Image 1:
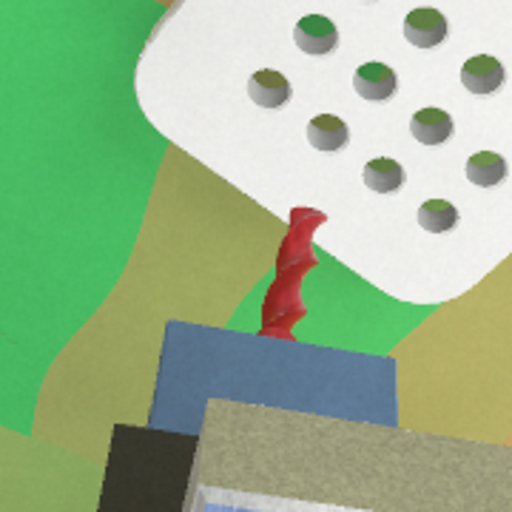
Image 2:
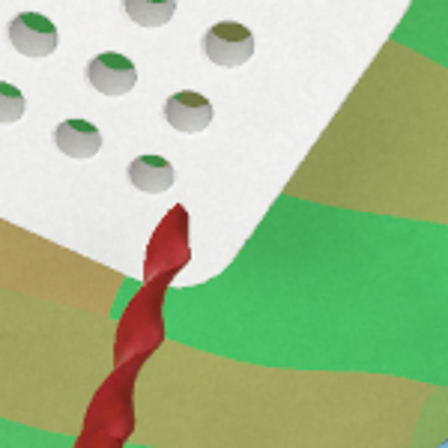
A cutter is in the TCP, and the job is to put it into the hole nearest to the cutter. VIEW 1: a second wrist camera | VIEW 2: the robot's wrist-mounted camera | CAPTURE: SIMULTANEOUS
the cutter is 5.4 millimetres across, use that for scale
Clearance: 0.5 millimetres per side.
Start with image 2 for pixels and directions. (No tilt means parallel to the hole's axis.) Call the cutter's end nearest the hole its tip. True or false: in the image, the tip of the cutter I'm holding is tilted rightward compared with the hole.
True
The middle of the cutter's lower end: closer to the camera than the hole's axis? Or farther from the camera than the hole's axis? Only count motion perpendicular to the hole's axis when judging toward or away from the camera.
farther
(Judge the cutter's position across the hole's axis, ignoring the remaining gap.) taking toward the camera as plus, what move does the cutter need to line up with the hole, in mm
+1 mm
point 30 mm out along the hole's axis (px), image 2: (164, 256)
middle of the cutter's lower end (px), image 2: (180, 221)
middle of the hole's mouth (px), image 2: (188, 115)
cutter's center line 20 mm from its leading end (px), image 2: (139, 337)
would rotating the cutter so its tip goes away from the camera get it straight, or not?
yes
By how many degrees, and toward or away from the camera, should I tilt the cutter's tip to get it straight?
5 degrees, away from the camera.
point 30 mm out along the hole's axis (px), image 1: (313, 243)
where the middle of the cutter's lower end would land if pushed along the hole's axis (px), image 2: (196, 121)
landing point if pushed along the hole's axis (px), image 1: (318, 139)
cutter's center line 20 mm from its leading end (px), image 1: (292, 281)
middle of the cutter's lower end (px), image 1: (309, 215)
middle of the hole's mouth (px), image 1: (326, 134)
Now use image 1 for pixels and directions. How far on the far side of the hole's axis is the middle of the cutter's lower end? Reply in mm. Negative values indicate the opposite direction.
1
